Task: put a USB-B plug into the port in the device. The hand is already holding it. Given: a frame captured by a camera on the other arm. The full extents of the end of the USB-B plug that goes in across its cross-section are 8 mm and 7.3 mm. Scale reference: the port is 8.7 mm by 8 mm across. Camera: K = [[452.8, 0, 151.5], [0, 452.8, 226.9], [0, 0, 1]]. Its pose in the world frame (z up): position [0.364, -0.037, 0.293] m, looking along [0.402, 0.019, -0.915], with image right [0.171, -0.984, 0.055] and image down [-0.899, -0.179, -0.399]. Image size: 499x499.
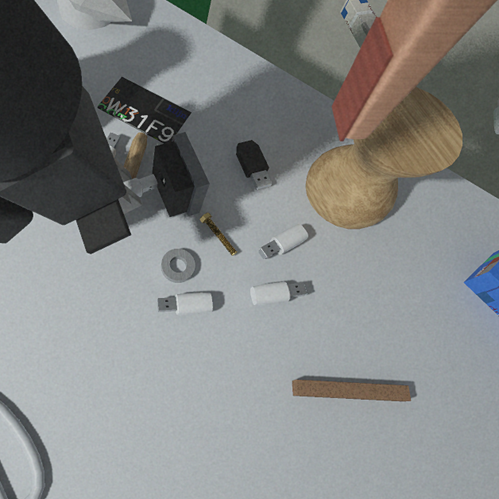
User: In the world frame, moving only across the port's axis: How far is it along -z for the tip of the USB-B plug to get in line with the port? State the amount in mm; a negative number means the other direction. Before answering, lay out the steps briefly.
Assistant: Move toward the bottom of the picture ≈ 1.2 mm, along [-0.77, -0.45, -0.45]
Move to the far side ≈ -0.6 mm, along [0.39, 0.23, -0.89]
z: 1.2 × -0.45 + -0.6 × -0.89 = 0.0 mm
Answer: 0.0

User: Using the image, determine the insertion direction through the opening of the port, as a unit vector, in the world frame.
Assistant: [0.50, -0.86, 0.00]

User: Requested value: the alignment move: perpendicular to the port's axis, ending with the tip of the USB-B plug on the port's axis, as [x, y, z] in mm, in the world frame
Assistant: [-1.2, -0.7, 0.0]

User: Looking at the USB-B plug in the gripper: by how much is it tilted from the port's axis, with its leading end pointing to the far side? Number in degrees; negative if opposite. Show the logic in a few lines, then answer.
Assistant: If it were straight, the USB-B plug would be seen about 77° from end-on
It's seen about 70° from end-on
Its rear end leans 77 - 70 = 7° to the near side, so its leading end points to the far side
Answer: 7

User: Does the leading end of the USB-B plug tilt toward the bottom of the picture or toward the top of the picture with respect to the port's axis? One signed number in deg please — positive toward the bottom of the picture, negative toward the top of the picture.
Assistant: -3
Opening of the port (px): (163, 180)
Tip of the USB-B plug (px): (155, 181)
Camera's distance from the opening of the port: 30.8 cm
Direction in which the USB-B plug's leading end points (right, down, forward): [0.89, -0.35, 0.30]
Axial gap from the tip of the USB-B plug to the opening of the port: 5.2 mm
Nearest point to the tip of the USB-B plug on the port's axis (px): (155, 182)
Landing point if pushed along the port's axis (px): (162, 179)
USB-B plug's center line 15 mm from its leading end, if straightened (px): (134, 187)
